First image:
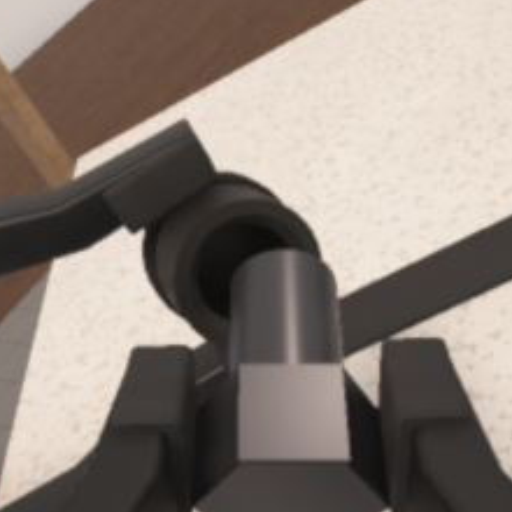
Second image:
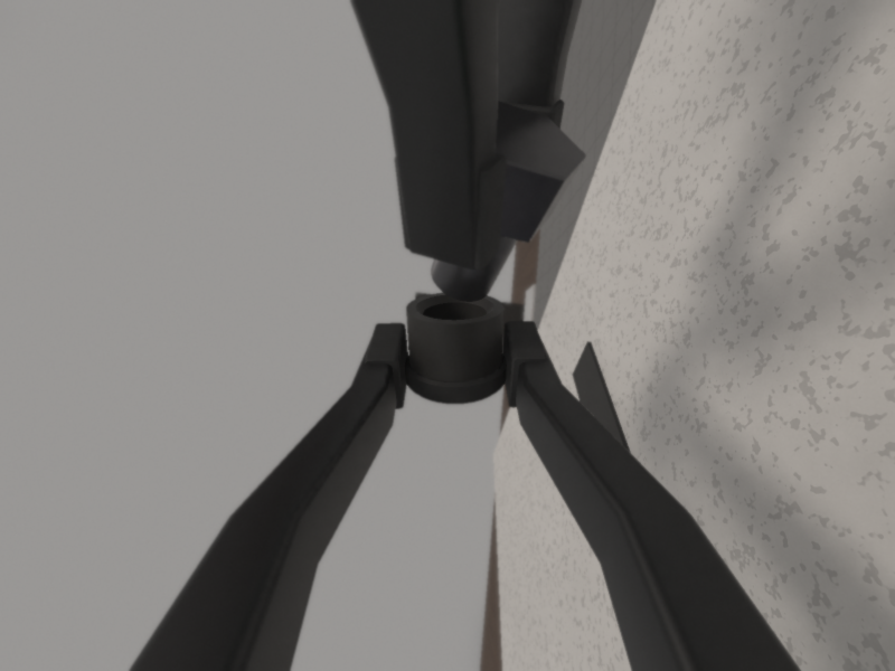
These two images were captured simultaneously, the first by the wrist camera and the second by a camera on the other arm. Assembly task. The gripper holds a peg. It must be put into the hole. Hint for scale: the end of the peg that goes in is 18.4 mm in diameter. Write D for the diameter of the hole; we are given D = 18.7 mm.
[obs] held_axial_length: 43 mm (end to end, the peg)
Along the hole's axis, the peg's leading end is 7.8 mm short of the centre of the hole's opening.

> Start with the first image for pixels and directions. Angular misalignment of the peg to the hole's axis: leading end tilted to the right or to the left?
Right
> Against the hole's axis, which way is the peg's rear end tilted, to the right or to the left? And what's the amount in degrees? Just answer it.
Left, 15°
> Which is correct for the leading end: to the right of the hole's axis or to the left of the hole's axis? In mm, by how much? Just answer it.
Right, 4 mm
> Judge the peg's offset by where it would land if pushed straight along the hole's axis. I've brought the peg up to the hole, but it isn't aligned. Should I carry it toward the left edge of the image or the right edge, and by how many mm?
The left edge, 4 mm
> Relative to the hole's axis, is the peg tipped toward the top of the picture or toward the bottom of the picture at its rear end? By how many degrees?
Down, 31°
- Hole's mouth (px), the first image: (250, 276)
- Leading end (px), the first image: (283, 287)
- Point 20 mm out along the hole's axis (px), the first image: (287, 309)
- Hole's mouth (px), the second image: (454, 306)
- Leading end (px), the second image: (461, 277)
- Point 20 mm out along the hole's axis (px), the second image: (453, 235)
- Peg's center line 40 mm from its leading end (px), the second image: (519, 146)
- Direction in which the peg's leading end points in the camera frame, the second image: [-0.27, 0.57, 0.78]
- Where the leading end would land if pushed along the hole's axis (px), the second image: (461, 302)
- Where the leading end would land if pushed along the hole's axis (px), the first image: (269, 276)
